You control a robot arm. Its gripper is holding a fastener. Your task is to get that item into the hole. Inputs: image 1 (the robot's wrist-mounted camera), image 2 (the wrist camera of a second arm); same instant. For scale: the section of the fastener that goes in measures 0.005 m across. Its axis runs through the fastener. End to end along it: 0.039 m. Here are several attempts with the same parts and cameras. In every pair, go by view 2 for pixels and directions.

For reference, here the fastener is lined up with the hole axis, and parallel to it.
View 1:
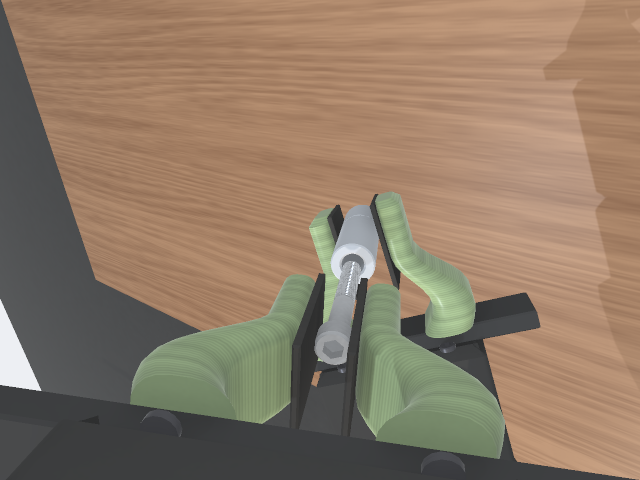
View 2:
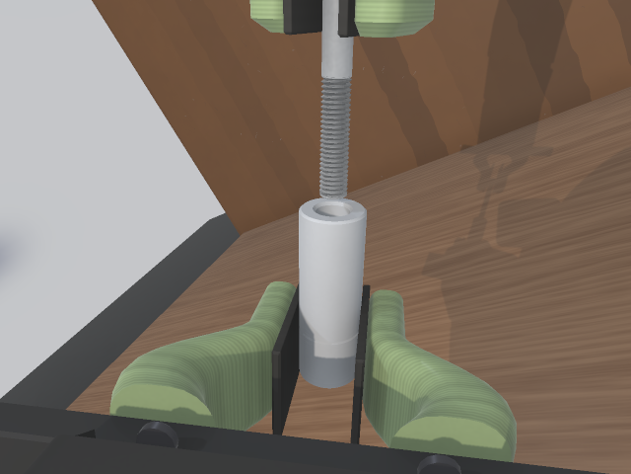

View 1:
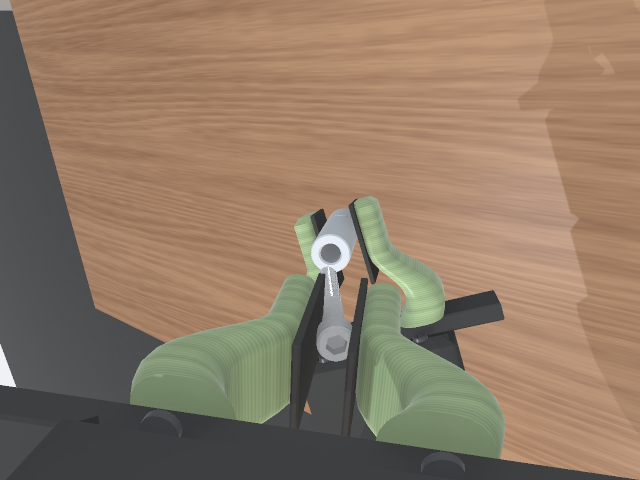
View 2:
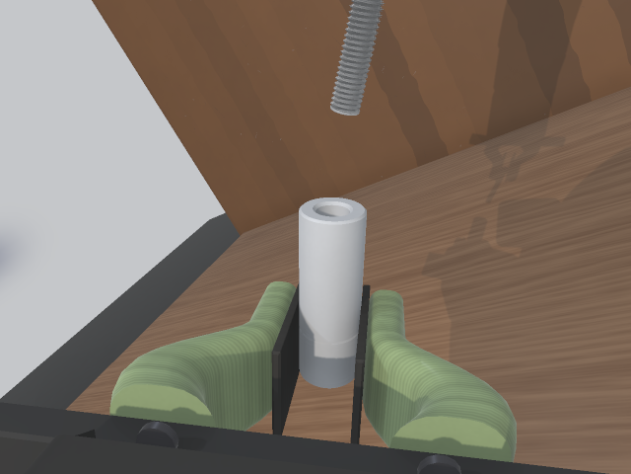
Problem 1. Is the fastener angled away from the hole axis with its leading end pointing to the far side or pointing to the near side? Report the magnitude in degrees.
far side, 5°

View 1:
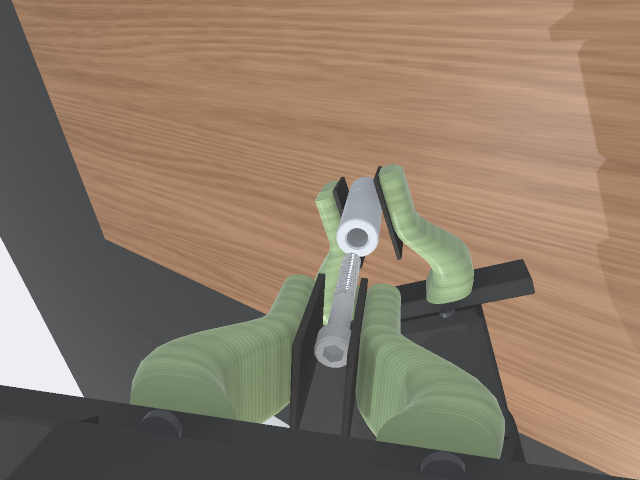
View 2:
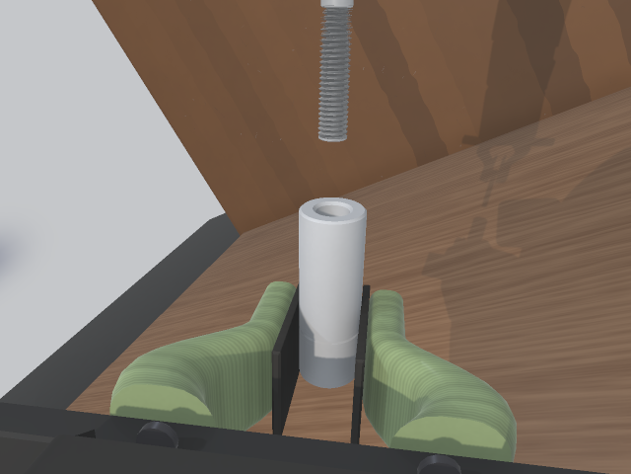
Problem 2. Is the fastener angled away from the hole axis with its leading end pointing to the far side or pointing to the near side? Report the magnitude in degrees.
0°

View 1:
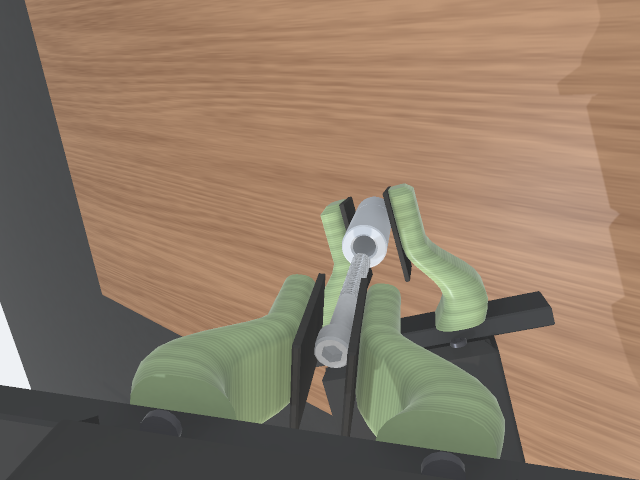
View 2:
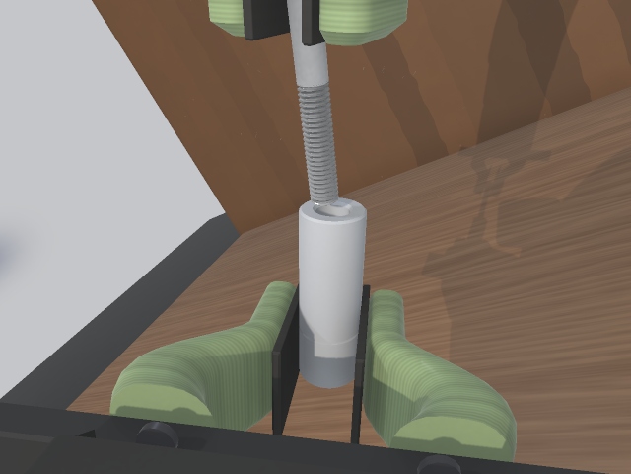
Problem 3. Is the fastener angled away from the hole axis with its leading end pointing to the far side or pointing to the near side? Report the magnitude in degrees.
far side, 8°

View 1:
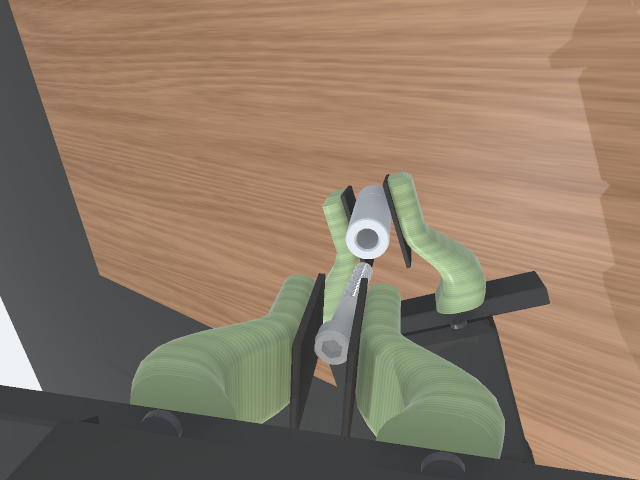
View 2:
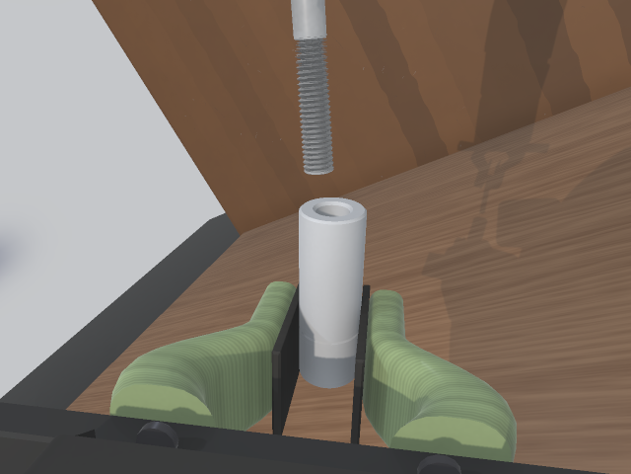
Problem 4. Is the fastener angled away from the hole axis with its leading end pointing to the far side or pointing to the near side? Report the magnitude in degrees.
near side, 3°

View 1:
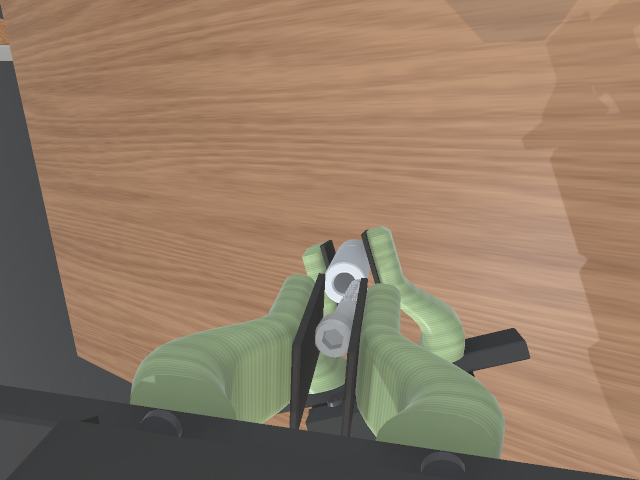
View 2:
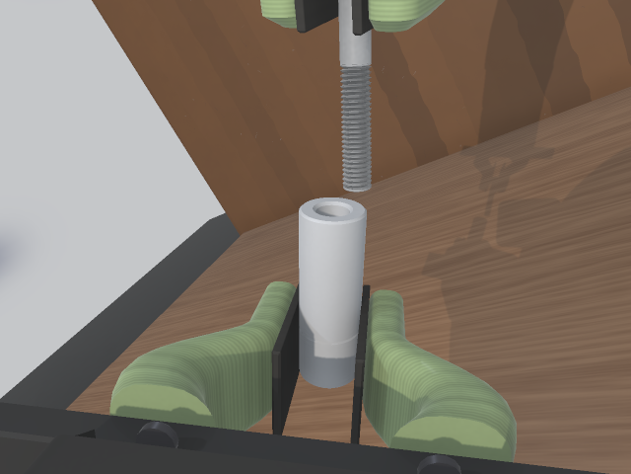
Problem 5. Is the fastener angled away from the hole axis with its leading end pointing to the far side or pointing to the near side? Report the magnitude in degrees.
near side, 2°
